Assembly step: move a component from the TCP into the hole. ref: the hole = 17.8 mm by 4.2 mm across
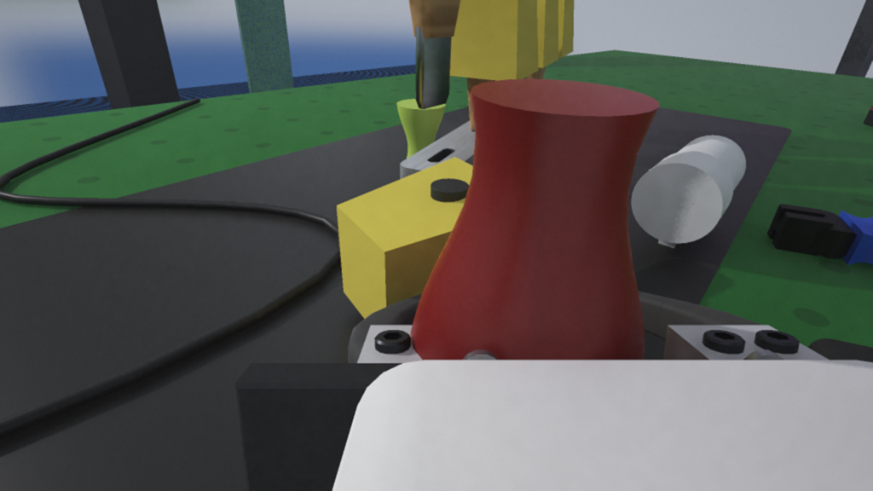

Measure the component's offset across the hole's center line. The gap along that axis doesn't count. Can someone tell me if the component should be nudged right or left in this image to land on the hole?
It should be nudged right.
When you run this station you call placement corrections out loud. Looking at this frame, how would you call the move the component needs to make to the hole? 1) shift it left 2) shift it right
2
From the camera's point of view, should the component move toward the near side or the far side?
Toward the far side.
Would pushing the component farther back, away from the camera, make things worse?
No
